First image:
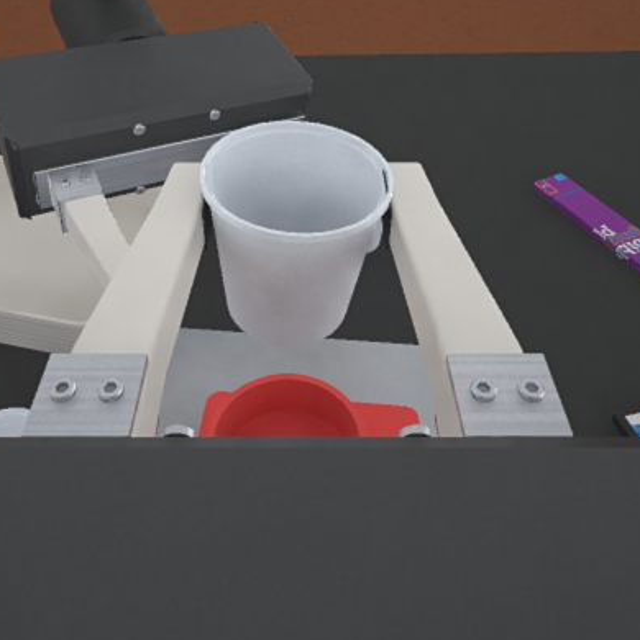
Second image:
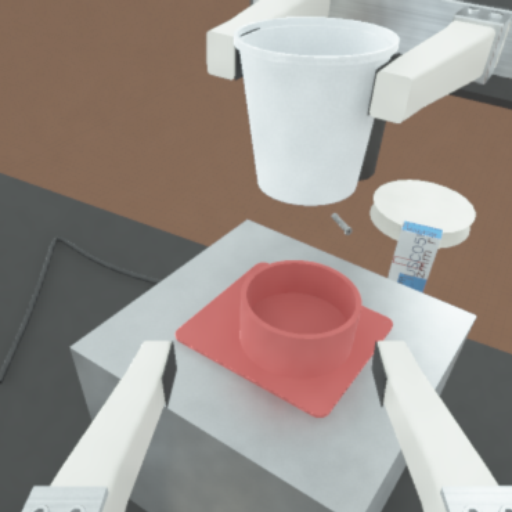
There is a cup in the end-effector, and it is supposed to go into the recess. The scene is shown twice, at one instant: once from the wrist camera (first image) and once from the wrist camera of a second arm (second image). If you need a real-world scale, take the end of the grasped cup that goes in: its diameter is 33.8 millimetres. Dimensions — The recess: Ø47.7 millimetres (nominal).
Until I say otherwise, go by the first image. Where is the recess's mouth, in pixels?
(286, 440)
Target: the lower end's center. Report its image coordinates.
(287, 298)
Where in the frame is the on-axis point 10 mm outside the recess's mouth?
(286, 422)
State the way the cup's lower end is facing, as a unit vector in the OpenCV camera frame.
[-0.06, 0.82, 0.57]
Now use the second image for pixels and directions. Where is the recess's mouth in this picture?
(301, 296)
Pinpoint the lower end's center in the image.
(307, 181)
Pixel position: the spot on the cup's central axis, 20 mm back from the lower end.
(310, 122)
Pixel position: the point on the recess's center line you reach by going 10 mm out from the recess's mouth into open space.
(303, 277)
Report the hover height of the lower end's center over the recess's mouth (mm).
57
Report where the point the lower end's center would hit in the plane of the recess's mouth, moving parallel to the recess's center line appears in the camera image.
(292, 305)
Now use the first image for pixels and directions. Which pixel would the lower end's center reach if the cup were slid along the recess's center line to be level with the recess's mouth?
(288, 419)
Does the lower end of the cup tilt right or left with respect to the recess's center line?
Left
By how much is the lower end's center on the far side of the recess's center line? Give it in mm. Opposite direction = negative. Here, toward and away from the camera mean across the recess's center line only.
8
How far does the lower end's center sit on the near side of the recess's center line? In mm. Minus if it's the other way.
-8
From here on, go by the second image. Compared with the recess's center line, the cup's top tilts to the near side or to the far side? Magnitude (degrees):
2 degrees to the far side
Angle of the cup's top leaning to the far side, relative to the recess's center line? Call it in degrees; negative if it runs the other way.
2
